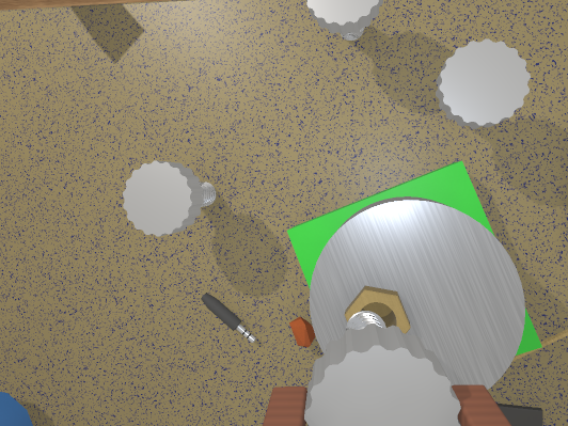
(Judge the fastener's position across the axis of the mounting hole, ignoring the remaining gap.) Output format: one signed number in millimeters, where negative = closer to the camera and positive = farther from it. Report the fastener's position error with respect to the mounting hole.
-5.0

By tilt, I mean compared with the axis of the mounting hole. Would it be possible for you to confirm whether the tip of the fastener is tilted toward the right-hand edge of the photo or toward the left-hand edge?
It is tilted toward the left-hand edge.

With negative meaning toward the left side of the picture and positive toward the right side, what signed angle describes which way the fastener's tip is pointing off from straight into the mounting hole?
-7°

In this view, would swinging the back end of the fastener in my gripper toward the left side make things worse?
No

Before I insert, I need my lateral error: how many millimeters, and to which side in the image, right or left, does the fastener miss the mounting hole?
4.4 mm, left

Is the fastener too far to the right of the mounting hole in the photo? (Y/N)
N
